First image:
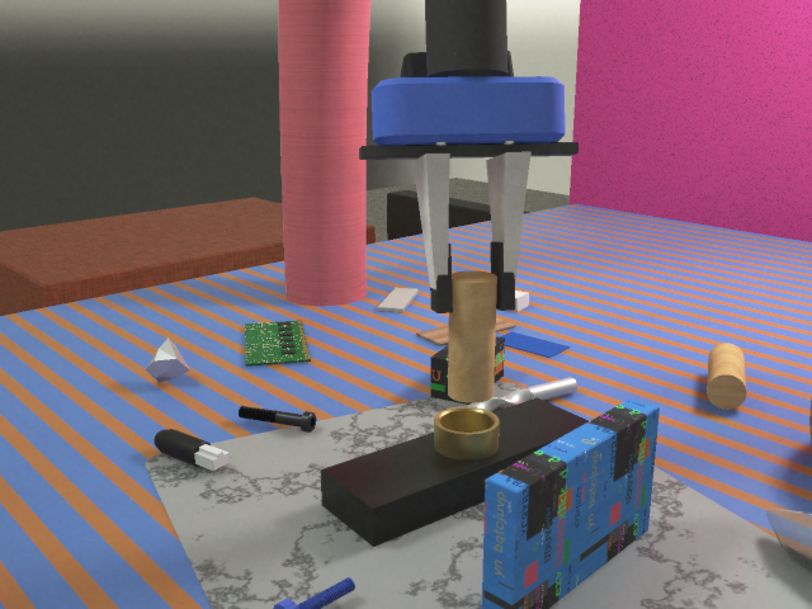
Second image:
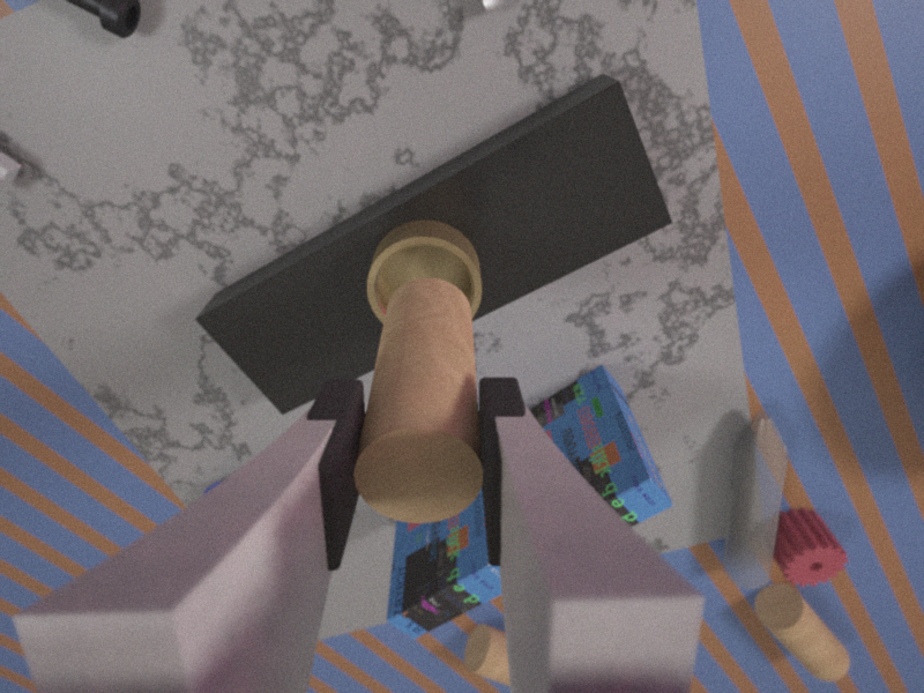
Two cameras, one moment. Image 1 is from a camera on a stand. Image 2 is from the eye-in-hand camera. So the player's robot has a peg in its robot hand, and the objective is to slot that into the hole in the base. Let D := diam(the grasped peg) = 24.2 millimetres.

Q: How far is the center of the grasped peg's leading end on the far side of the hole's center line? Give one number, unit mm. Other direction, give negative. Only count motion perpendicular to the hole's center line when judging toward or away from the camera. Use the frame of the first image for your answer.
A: 0
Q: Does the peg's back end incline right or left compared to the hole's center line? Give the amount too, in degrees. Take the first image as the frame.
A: 0.0°
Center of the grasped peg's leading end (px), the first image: x=470, y=393
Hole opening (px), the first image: x=466, y=419
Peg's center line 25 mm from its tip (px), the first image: x=471, y=349
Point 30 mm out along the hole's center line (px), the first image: x=467, y=367
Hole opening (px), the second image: x=424, y=291
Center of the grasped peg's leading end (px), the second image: x=429, y=316
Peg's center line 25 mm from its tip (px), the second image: x=426, y=364
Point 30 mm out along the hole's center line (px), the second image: x=420, y=341
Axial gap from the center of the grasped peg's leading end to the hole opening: 15 mm
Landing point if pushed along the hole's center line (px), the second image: x=430, y=293
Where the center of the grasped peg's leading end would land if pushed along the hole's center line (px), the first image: x=470, y=420
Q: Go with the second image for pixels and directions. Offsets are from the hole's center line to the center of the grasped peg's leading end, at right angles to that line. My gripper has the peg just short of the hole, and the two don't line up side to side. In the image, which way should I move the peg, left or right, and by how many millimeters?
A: Left, 2 mm
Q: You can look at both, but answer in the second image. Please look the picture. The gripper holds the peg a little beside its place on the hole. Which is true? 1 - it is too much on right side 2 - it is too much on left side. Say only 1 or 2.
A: 1
